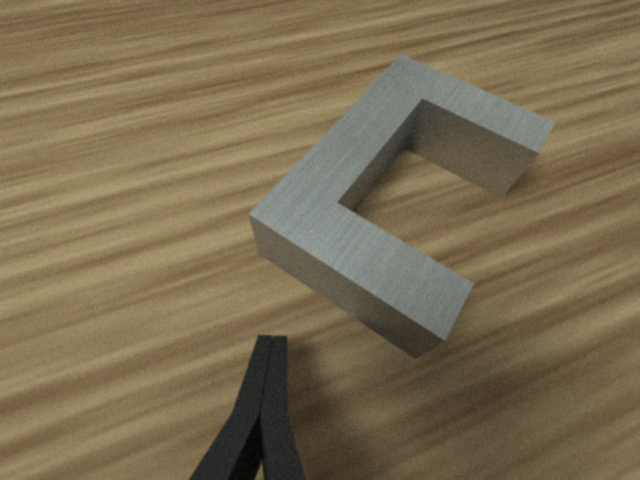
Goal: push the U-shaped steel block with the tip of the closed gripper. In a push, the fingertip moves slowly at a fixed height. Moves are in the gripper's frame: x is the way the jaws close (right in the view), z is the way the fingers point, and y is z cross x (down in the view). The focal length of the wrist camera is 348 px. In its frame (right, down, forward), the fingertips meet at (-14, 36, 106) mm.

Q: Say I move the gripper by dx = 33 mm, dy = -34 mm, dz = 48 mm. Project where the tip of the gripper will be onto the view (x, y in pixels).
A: (373, 205)

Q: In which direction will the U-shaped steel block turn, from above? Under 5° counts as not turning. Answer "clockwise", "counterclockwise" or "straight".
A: straight

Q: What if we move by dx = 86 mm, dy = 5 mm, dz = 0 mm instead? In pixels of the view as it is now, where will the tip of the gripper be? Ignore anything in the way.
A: (543, 380)
